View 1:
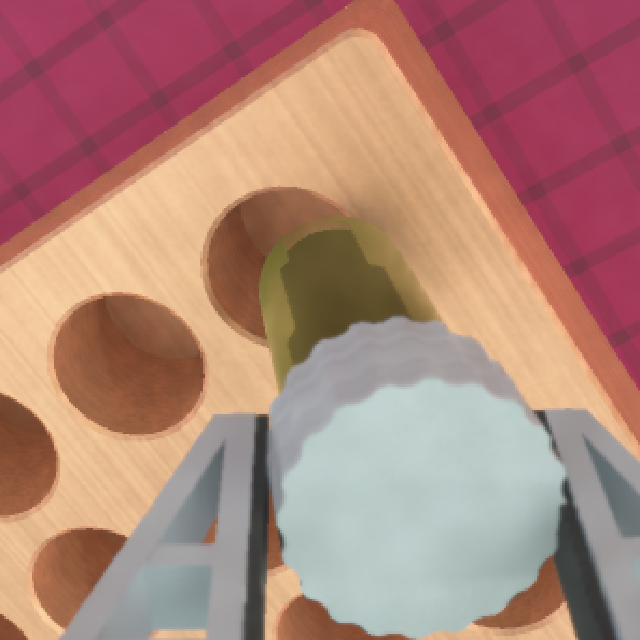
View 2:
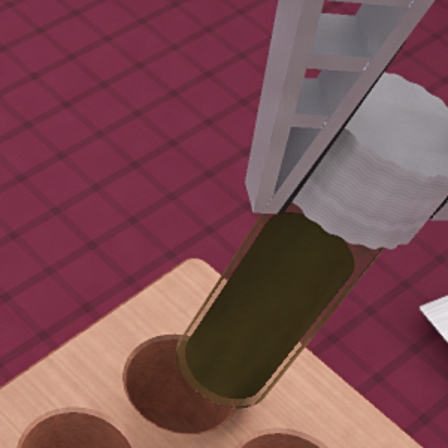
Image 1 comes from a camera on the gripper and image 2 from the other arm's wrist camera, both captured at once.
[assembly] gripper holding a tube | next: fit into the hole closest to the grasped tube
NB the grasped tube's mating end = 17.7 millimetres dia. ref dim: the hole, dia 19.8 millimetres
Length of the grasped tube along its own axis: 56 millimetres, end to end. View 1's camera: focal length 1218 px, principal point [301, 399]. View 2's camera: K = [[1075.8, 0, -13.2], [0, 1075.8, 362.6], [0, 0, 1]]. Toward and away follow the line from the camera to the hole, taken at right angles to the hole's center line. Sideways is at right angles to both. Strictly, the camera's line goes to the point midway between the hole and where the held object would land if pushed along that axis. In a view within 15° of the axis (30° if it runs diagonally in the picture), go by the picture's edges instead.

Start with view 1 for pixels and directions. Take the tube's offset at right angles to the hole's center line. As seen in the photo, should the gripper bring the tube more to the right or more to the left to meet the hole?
It should bring it more to the left.
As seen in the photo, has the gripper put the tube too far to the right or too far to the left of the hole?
It has put it too far to the right.
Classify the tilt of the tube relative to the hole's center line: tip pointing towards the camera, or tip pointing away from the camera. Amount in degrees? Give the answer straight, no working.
Away, 7 deg
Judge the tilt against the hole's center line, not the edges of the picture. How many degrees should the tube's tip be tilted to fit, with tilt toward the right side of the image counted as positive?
11°
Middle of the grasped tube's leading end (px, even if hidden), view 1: [333, 286]
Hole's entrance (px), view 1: [286, 271]
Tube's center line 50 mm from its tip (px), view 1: [408, 476]
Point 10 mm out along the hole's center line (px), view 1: [275, 302]
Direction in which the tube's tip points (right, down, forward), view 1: [-0.10, -0.39, 0.92]
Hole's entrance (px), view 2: [182, 382]
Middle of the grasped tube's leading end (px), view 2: [220, 369]
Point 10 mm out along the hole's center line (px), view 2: [194, 351]
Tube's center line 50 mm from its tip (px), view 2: [376, 155]
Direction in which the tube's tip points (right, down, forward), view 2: [-0.27, 0.60, 0.75]
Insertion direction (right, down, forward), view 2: [-0.06, 0.56, 0.83]
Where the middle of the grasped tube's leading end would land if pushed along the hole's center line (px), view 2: [215, 382]
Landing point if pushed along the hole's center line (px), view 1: [336, 274]
